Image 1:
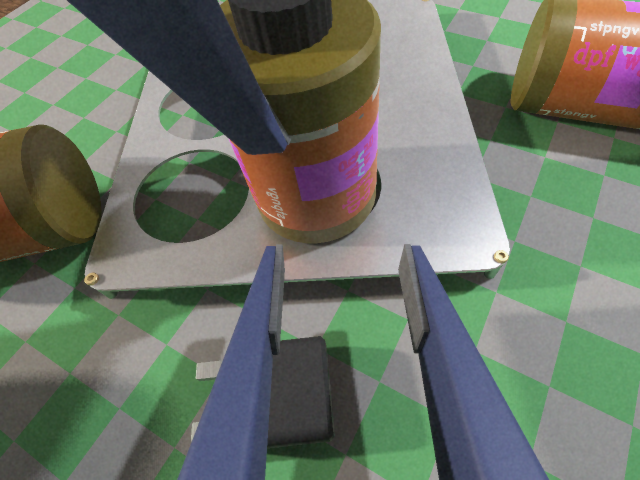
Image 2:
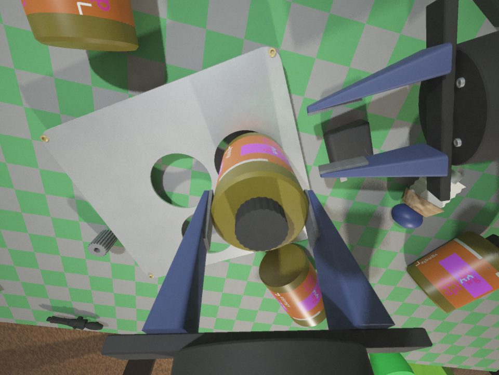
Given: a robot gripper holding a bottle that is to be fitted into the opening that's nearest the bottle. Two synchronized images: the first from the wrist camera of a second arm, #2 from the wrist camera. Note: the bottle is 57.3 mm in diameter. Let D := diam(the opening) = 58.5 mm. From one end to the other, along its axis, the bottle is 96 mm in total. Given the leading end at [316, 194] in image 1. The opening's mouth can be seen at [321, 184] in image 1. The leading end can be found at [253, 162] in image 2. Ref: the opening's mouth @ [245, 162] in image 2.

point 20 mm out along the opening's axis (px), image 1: [318, 156]
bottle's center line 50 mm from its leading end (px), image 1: [301, 113]
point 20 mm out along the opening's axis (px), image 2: [246, 170]
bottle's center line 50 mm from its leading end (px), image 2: [256, 189]
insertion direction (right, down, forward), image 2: [-0.02, -0.46, 0.89]
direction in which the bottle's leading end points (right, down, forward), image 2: [-0.03, -0.48, 0.88]
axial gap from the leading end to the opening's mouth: 0.8 mm
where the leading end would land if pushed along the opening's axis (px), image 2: [253, 162]
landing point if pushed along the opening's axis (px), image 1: [316, 195]
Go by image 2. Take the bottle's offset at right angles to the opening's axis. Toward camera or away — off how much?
0.9 mm away from the camera.
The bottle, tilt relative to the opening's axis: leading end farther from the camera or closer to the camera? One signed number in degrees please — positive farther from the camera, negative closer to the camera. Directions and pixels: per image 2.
-1
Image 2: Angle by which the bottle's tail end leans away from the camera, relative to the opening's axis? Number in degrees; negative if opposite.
+1
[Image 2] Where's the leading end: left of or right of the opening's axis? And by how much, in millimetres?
right, 7.1 mm
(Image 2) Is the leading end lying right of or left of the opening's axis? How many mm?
right, 7.1 mm
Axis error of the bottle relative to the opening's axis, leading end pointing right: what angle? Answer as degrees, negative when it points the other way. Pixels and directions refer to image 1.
+1
